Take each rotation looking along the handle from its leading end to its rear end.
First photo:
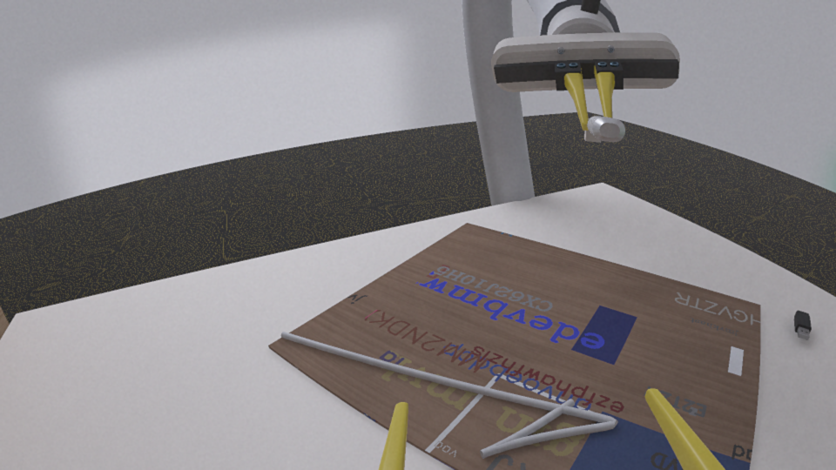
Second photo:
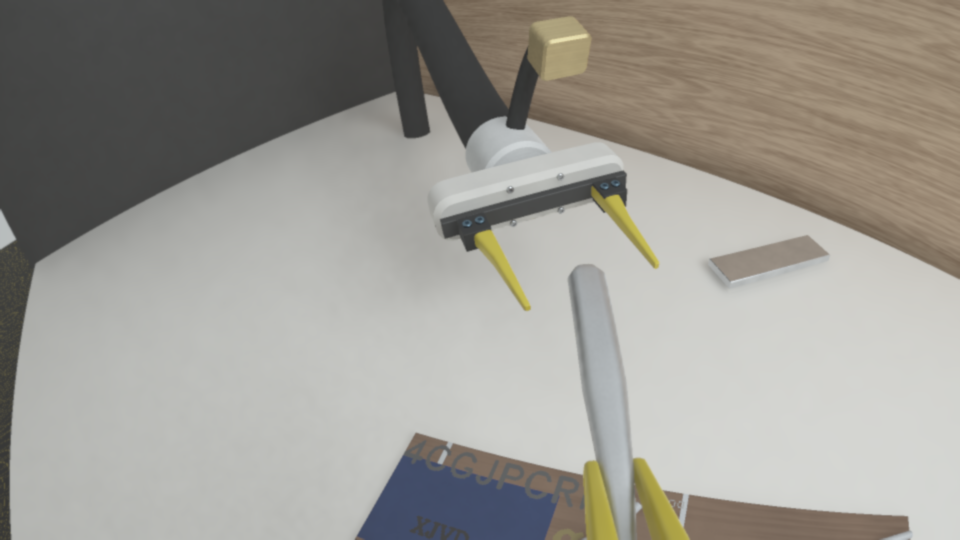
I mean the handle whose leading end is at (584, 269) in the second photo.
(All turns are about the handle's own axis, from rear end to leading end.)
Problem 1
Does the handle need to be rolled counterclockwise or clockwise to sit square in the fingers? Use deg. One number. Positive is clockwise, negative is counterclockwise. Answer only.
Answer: -6
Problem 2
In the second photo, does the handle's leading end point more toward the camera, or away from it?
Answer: Away
